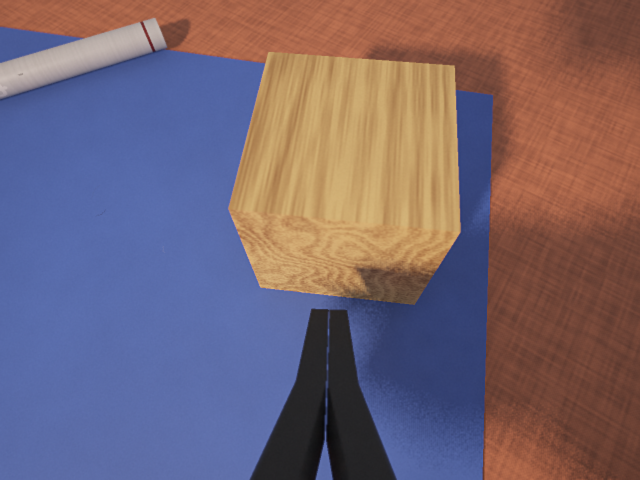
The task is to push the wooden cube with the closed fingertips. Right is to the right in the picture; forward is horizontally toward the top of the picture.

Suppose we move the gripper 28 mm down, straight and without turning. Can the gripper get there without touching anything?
Yes

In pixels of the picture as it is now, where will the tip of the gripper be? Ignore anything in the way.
(327, 355)

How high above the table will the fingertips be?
16 mm
